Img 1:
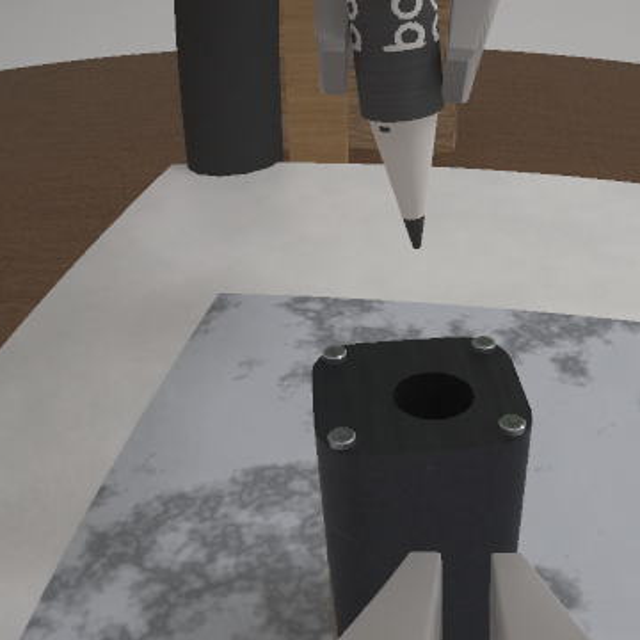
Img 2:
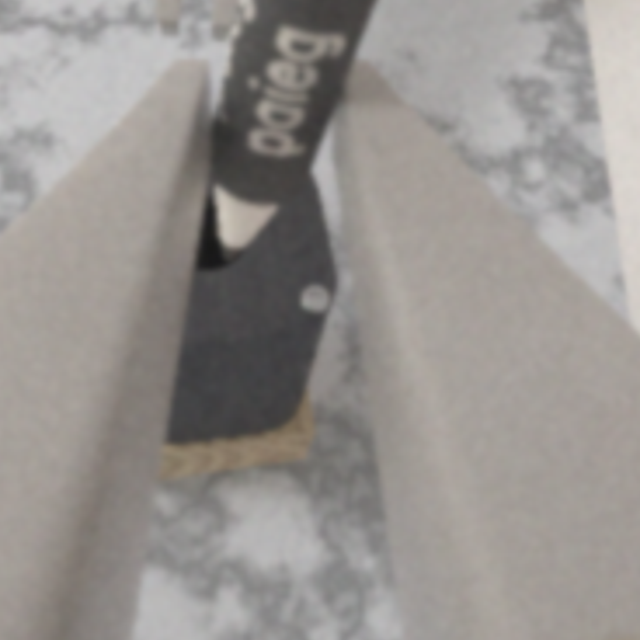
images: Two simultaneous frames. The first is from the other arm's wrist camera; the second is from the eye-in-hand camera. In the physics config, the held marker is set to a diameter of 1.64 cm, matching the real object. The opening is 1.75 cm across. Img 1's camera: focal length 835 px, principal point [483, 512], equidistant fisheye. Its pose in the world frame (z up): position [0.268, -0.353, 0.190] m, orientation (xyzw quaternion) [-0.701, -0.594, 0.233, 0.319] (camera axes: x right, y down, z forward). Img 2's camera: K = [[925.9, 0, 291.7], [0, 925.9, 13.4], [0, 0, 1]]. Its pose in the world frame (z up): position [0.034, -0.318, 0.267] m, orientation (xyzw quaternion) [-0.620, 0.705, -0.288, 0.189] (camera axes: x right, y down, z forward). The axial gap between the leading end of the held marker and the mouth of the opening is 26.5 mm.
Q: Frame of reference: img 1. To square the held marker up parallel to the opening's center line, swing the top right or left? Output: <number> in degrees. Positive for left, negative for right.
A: -6.0
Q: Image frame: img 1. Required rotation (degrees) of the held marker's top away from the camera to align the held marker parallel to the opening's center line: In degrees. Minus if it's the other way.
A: 2.1
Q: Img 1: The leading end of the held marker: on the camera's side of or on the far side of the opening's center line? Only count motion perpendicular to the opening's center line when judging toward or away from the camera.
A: far side
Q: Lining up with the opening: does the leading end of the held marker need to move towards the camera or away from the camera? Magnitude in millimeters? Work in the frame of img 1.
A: towards, 17.8 mm
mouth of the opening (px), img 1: [433, 395]
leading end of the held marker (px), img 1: [416, 247]
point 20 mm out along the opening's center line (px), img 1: [435, 314]
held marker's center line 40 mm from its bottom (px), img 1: [398, 68]
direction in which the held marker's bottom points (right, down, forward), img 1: [0.05, 0.69, 0.72]
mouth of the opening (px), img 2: [207, 232]
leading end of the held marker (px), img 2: [229, 256]
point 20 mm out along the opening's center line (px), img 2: [209, 185]
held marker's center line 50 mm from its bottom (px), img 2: [280, 87]
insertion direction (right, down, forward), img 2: [-0.09, 0.64, 0.76]
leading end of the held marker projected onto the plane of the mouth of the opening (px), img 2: [223, 314]
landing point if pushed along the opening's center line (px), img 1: [415, 350]
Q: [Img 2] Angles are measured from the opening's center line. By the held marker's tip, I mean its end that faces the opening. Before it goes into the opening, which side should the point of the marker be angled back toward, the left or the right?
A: It should be angled back toward the right.
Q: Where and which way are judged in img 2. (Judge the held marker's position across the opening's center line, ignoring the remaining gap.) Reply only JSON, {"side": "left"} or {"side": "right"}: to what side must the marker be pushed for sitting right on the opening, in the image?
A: {"side": "left"}
